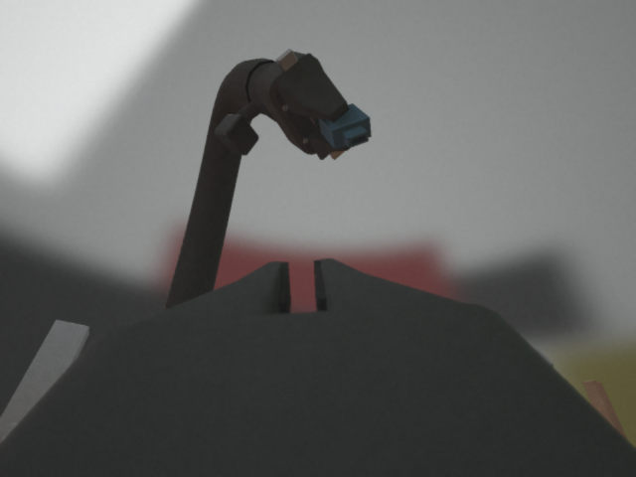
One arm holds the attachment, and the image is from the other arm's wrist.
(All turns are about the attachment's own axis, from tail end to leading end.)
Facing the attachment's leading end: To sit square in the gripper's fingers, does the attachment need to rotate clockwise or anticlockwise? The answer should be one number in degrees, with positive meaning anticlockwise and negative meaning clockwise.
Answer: +17

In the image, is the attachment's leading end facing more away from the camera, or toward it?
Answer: toward

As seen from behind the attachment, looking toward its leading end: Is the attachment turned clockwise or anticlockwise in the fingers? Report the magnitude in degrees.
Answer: anticlockwise, 17°
